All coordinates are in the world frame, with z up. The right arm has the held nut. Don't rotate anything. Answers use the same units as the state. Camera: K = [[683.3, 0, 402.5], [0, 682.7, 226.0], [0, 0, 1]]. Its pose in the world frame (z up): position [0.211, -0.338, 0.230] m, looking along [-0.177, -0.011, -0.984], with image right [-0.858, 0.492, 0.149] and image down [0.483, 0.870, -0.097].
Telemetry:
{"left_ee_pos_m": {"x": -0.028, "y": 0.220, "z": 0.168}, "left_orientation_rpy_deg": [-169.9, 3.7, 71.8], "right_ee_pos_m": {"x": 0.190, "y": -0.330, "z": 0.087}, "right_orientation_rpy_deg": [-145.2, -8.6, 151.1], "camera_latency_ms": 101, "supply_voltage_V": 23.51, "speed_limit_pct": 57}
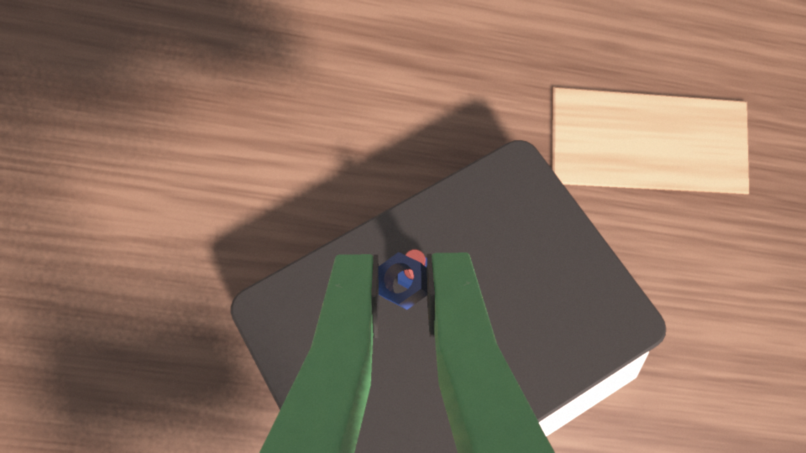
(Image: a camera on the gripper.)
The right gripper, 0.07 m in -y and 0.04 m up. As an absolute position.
{"x": 0.190, "y": -0.400, "z": 0.127}
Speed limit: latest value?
57%
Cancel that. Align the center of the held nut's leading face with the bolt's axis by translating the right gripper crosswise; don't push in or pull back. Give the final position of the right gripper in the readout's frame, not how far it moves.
{"x": 0.178, "y": -0.344, "z": 0.083}
